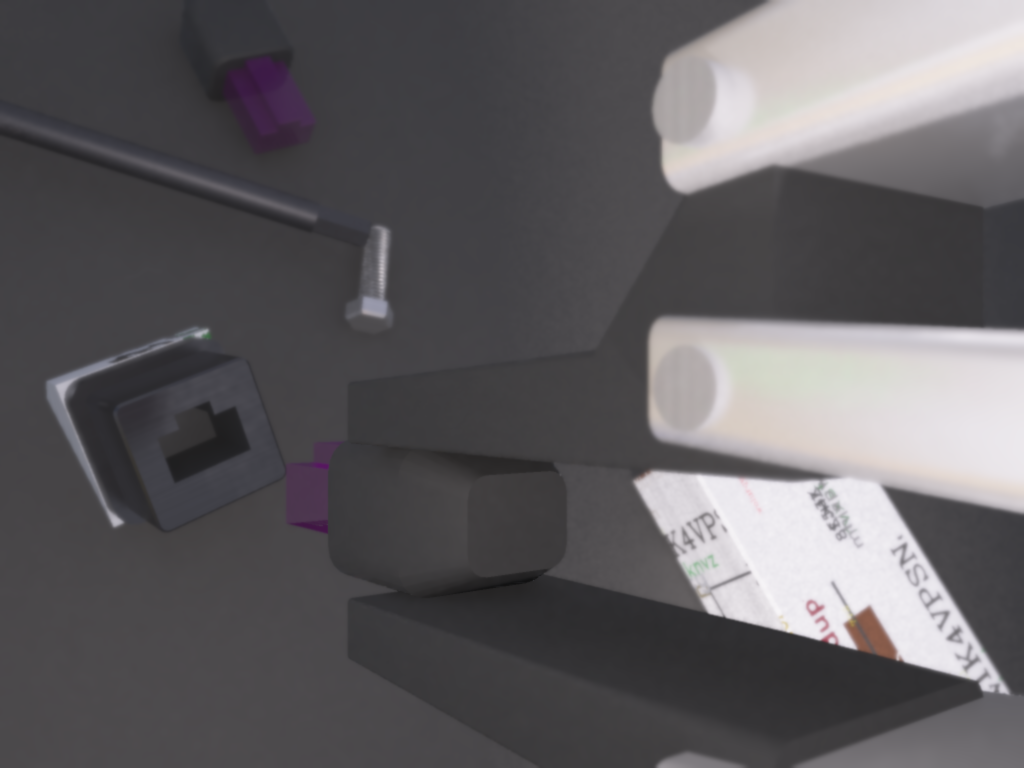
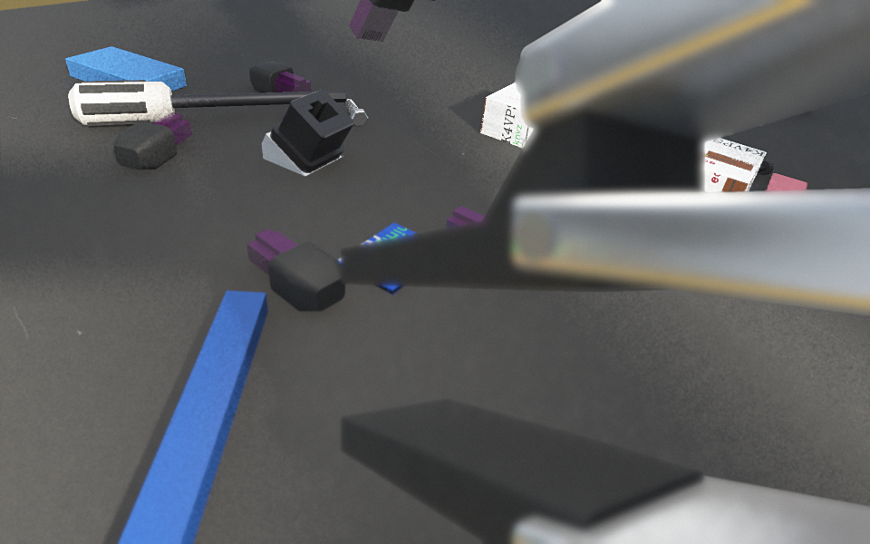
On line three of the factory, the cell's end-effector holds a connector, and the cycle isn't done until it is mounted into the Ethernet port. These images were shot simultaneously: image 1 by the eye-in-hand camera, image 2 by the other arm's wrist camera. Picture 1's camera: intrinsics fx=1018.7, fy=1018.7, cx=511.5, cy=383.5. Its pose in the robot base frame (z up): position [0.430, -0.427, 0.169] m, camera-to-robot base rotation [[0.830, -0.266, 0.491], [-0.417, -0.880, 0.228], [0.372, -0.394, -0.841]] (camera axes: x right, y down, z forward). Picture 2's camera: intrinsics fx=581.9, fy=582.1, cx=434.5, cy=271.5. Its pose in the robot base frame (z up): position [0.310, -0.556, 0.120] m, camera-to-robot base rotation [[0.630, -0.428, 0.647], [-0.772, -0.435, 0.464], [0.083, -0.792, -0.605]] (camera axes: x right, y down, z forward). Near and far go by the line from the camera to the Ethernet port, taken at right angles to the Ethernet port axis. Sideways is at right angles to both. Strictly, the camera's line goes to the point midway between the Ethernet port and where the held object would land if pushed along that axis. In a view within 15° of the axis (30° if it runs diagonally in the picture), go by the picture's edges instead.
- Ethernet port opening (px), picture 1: (205, 444)
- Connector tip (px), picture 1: (332, 490)
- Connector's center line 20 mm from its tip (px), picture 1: (428, 506)
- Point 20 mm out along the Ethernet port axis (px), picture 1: (257, 465)
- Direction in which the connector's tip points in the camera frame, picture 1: [-0.61, 0.00, 0.79]
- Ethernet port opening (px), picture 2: (323, 112)
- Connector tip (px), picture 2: (365, 34)
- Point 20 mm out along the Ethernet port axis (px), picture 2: (342, 76)
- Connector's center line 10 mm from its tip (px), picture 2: (377, 10)
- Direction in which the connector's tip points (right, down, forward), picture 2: [-0.48, 0.57, 0.67]
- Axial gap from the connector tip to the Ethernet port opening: 40.6 mm
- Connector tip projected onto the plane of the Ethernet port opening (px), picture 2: (324, 111)
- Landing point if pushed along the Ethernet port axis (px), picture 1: (210, 441)

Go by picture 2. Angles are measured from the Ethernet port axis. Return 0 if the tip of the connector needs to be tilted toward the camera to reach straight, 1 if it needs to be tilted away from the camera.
1

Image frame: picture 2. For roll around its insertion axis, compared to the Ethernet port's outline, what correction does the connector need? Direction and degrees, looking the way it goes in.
Counterclockwise 22°

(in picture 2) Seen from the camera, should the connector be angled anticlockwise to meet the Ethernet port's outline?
Yes

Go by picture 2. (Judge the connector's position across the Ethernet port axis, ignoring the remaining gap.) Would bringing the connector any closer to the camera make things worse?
No

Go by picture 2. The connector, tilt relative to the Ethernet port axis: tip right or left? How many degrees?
Right, 2 degrees

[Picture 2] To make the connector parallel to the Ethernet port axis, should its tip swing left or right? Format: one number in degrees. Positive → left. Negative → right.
2
